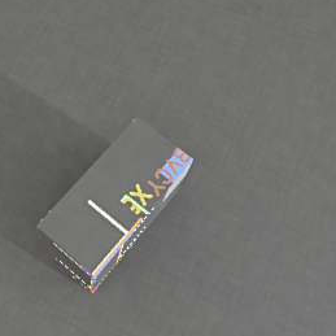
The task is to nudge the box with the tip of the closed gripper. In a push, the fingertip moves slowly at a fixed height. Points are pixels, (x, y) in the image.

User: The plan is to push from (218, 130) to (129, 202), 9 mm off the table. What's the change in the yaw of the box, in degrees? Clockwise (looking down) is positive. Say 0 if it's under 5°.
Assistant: 0
